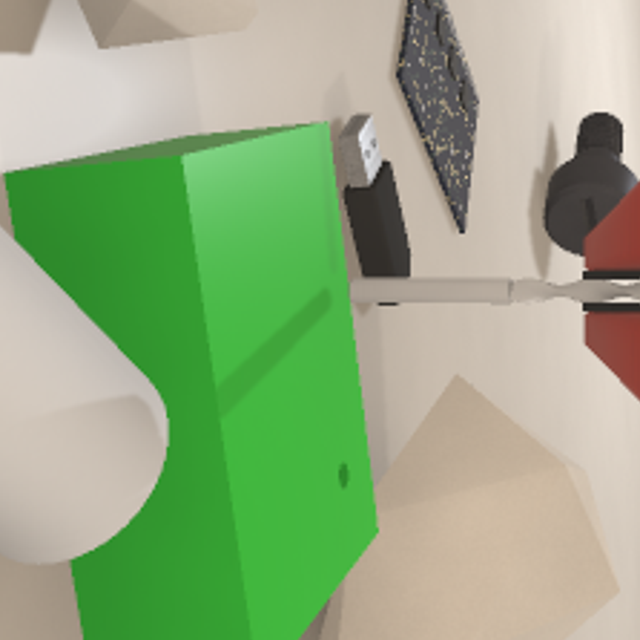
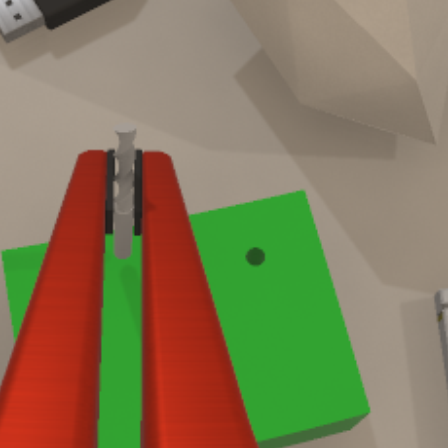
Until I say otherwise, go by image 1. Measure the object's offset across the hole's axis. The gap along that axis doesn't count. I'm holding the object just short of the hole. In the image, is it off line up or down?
up
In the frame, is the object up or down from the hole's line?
It's up from the line in the frame.
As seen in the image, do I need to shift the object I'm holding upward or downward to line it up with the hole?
downward
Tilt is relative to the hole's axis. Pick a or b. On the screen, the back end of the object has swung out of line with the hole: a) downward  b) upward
a
